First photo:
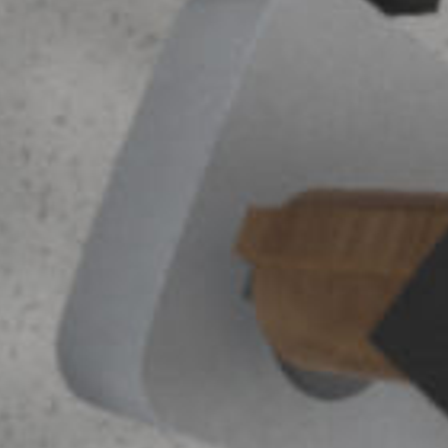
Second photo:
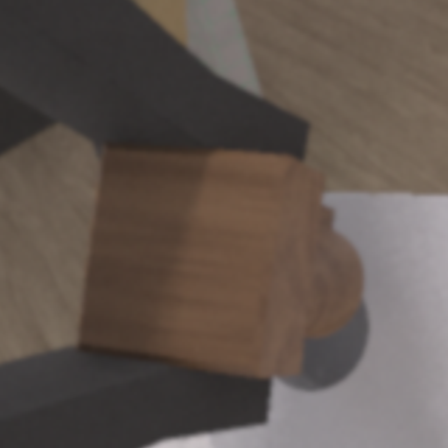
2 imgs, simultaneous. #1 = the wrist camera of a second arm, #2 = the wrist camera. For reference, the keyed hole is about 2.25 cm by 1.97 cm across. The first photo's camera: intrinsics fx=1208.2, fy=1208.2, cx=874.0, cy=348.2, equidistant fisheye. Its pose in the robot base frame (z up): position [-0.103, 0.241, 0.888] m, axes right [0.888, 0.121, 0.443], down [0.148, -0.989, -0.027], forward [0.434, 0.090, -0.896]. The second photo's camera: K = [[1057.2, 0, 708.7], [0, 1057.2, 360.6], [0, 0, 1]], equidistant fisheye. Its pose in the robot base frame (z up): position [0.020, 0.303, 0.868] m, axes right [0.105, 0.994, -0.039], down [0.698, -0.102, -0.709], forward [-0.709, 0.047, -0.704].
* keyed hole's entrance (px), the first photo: [341, 305]
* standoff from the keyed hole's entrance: 4 mm
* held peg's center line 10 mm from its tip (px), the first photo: [394, 285]

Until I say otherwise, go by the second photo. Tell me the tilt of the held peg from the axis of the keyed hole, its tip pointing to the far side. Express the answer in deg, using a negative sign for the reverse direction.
4
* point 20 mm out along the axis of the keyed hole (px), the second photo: [259, 315]

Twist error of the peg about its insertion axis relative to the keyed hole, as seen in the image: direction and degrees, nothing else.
clockwise 3°

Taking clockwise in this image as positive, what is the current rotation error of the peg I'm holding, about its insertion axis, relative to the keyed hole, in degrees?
+3°

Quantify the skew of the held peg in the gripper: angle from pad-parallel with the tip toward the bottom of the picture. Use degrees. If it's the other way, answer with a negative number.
0
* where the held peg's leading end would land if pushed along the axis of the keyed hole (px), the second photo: [320, 284]
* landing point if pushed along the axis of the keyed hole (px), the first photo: [295, 275]
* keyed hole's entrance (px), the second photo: [311, 329]
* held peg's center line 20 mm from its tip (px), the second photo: [264, 272]
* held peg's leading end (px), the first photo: [318, 278]
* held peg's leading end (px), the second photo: [311, 281]

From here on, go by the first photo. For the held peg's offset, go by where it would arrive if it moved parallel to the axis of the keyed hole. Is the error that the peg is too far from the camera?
No

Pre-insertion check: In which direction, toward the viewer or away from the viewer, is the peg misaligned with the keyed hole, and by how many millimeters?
Toward the viewer, 7 mm
